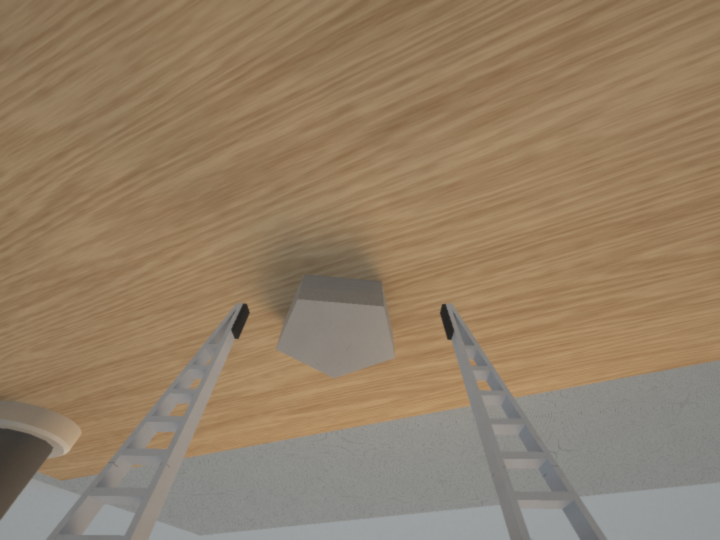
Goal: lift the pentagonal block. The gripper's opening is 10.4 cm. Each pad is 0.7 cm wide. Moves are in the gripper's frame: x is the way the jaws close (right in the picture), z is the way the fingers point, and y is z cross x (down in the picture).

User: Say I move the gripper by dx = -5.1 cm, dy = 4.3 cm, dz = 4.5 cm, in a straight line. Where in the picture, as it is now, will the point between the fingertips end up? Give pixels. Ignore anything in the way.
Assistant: (281, 305)

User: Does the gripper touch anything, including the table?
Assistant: Yes
